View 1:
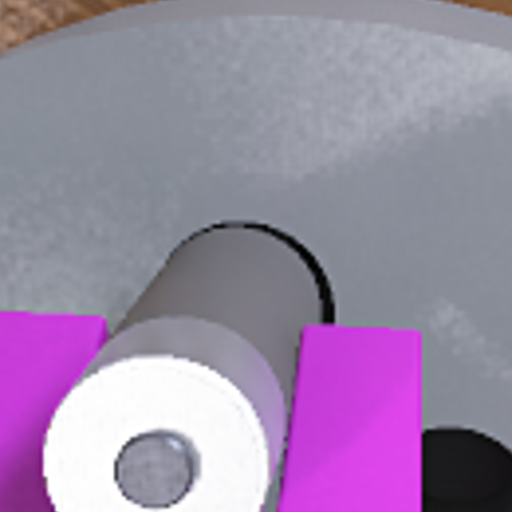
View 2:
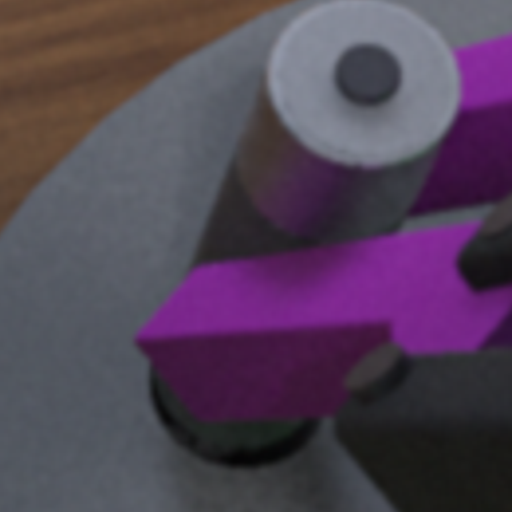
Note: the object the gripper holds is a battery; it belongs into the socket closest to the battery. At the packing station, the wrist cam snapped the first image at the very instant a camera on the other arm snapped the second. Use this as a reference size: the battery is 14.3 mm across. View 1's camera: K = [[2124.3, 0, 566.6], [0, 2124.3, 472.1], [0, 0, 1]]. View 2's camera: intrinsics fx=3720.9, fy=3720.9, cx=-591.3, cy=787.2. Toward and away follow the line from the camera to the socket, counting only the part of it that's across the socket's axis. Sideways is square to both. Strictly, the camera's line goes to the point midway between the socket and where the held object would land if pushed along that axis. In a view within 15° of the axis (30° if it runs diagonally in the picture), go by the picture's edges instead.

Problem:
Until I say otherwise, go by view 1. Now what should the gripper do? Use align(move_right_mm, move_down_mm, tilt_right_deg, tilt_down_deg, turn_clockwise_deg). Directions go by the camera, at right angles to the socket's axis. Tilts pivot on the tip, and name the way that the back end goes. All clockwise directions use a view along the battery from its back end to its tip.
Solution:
align(0.2, 0.6, -1, 2, 0)
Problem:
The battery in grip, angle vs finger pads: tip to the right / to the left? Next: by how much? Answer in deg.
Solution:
Left, 1.4°
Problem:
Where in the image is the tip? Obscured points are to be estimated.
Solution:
[237, 309]
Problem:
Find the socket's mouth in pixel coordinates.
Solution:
[243, 311]
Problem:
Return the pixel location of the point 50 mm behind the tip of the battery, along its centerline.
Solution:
[155, 467]
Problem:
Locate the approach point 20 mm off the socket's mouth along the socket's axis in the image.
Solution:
[211, 370]
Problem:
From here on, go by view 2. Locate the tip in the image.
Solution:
[235, 374]
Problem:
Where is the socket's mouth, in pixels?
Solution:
[238, 386]
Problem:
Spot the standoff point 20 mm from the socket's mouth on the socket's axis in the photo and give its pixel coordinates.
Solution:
[288, 288]
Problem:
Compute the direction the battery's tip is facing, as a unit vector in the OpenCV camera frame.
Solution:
[0.02, 0.34, 0.94]
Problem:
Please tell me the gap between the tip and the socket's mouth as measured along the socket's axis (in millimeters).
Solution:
2.0 mm
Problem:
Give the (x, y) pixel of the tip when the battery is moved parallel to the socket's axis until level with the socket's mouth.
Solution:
[231, 384]
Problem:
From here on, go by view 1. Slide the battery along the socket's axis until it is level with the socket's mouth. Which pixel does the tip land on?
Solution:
[240, 303]
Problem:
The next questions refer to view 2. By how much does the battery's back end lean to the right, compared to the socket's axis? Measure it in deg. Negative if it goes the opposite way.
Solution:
-1.3
